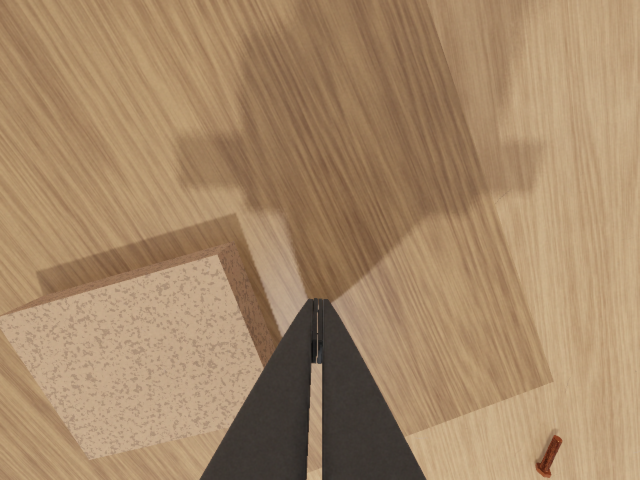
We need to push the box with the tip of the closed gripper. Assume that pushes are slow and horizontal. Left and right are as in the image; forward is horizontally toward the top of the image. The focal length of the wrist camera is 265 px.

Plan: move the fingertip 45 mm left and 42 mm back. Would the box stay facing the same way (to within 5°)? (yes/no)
no
